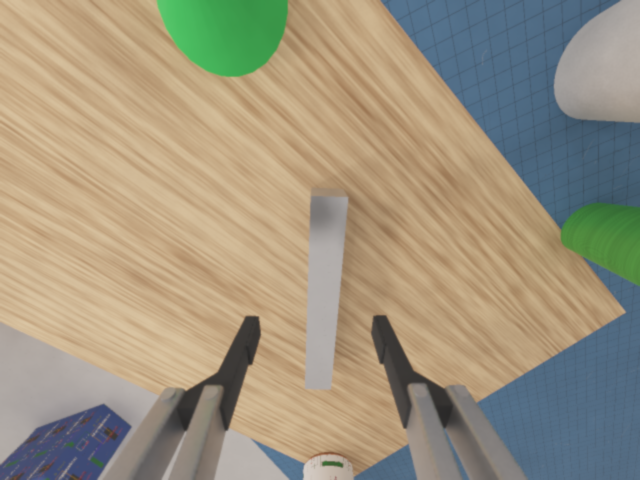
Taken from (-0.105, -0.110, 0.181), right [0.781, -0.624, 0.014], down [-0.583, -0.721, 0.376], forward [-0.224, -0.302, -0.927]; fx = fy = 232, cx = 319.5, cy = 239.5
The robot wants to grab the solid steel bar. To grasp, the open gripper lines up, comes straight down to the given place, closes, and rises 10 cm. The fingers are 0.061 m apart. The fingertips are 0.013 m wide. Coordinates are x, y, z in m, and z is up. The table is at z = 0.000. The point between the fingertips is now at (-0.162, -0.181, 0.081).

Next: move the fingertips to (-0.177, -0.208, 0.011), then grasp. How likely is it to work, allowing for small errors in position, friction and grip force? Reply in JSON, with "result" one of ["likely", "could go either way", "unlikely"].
{"result": "likely"}
